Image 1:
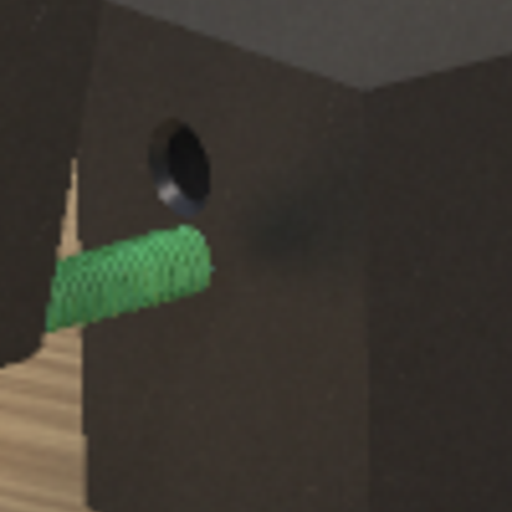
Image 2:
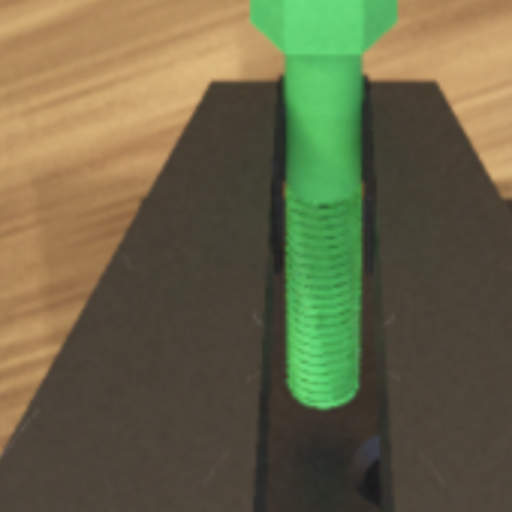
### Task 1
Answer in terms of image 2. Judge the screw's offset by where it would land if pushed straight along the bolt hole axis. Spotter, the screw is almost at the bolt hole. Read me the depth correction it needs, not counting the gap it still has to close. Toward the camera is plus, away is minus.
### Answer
+7.3 mm
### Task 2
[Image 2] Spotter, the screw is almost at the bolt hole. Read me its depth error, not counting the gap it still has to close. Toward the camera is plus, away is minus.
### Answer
-7.3 mm
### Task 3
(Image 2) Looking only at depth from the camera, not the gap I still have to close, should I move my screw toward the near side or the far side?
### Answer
Toward the near side.
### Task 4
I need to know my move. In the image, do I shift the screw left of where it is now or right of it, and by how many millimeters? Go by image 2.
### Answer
Right of it, 8.9 mm
